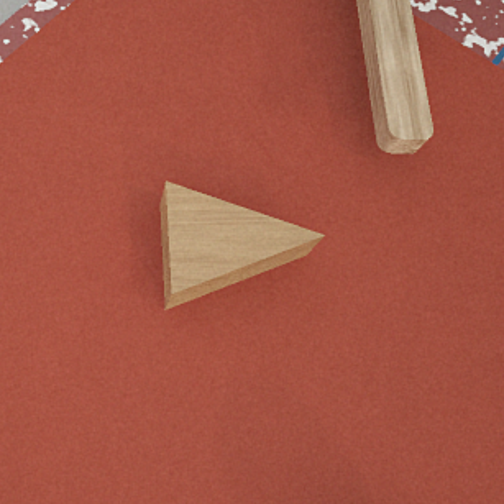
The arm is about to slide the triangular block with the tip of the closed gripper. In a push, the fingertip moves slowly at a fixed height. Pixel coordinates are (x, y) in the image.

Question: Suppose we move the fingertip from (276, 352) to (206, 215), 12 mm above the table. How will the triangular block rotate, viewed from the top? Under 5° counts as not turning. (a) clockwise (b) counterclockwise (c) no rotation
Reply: b
